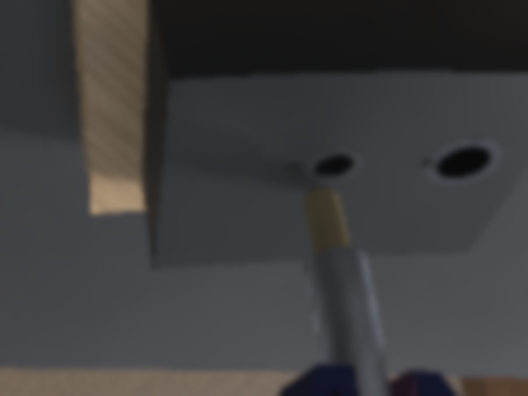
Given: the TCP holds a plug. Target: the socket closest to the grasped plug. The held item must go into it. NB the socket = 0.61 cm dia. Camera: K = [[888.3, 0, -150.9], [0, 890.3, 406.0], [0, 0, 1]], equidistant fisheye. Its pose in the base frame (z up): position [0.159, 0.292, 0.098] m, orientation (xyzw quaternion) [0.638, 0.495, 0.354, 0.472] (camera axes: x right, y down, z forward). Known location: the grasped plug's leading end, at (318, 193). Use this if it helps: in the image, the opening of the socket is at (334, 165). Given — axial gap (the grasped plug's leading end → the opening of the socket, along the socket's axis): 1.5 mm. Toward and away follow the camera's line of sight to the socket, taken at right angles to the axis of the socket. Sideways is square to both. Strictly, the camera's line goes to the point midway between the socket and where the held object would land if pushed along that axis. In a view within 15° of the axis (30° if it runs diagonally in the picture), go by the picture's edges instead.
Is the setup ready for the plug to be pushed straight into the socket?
Not yet. Shift the plug 0.0032 m right and 0.0042 m towards the camera. Then push it straight in.

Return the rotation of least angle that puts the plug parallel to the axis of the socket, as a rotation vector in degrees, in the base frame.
[0, 0, 0]

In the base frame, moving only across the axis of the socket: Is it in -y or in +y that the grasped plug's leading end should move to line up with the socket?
+y

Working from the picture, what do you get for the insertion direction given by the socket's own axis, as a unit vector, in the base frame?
[0.00, 0.00, -1.00]

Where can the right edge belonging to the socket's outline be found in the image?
(354, 161)

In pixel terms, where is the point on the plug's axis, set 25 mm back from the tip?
(352, 356)

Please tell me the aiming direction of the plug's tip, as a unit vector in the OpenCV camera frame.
[0.02, -0.95, 0.30]

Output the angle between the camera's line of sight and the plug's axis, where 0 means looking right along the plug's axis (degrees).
61 degrees

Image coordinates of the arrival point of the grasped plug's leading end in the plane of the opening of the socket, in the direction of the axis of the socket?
(316, 184)

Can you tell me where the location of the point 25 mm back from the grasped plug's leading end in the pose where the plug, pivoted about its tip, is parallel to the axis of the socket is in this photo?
(352, 356)
